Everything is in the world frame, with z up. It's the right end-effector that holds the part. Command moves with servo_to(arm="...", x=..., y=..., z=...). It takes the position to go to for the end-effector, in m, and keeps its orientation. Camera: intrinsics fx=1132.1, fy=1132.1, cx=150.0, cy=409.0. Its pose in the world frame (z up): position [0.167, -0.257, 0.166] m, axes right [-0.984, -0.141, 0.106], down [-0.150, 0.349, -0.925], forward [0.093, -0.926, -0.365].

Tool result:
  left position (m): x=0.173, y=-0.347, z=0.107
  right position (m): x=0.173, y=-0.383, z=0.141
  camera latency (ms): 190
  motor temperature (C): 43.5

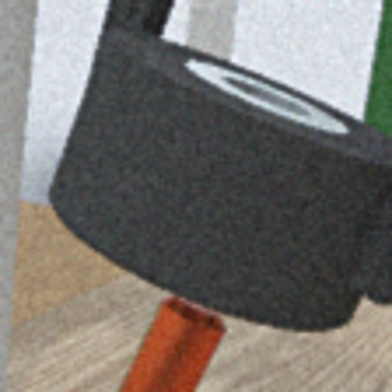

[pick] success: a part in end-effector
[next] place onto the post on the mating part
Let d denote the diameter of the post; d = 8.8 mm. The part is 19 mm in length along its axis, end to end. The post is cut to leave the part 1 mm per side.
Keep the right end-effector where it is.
servo_to(arm="right", x=0.173, y=-0.383, z=0.141)
